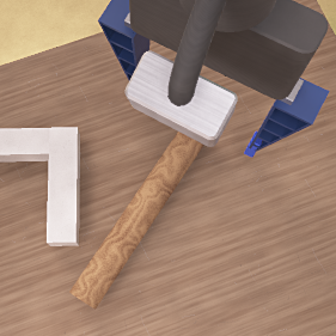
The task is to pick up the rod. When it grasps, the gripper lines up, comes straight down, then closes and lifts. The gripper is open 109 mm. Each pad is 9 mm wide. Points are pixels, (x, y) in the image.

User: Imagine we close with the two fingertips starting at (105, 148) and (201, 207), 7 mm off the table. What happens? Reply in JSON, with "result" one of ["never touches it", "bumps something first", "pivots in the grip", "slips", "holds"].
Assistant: {"result": "holds"}
